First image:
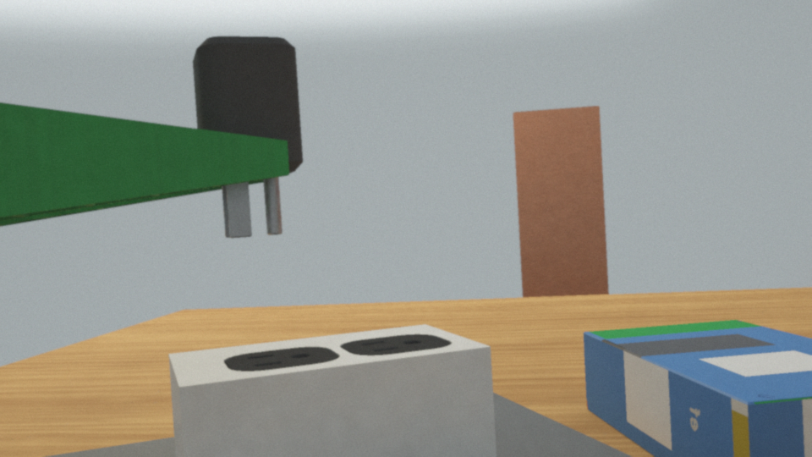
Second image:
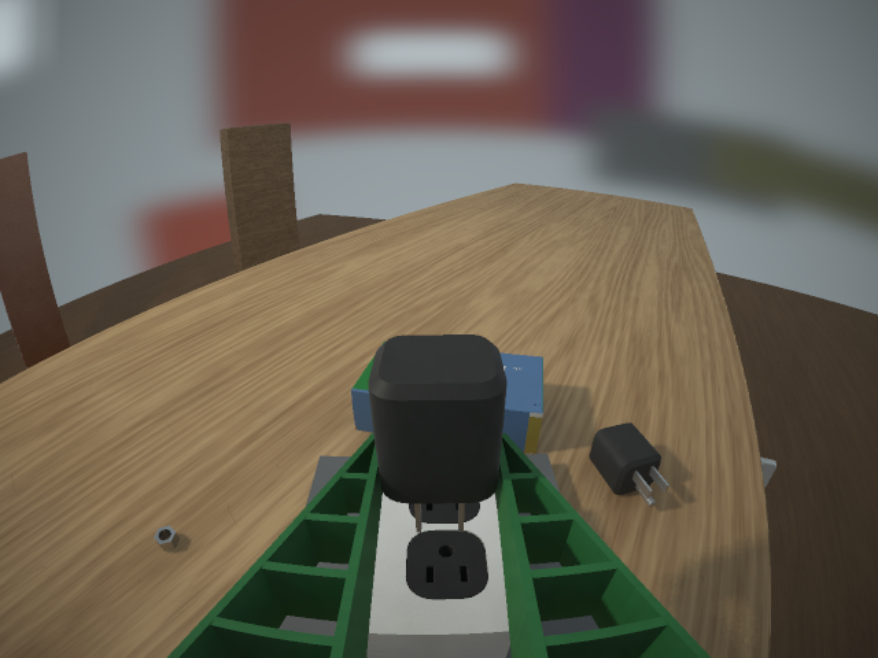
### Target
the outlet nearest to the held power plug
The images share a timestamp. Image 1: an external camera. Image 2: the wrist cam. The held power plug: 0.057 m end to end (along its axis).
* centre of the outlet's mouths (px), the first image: (281, 358)
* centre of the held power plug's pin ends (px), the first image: (255, 236)
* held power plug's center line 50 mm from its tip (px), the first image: (244, 70)
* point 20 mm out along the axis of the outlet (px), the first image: (277, 292)
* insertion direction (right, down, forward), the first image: [0.06, 1.00, 0.03]
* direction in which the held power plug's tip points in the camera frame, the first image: [0.07, 1.00, 0.02]
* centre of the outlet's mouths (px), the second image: (446, 562)
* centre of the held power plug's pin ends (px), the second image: (439, 512)
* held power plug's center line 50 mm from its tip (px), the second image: (437, 382)
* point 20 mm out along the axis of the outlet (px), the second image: (447, 532)
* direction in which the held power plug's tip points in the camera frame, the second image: [0.01, 0.90, 0.44]
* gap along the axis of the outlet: 37 mm
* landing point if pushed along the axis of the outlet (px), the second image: (439, 573)
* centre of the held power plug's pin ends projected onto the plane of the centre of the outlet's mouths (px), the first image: (263, 358)

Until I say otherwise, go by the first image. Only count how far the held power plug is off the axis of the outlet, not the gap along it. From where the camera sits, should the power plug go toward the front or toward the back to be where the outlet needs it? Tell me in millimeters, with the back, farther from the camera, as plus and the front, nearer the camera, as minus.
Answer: -2 mm

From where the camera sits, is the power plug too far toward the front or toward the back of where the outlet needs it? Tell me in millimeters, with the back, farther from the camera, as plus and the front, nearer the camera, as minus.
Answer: +2 mm

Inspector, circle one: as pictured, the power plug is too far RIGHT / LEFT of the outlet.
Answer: Left

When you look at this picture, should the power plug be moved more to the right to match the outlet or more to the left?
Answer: right

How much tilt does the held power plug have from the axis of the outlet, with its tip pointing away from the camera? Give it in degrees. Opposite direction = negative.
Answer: -1
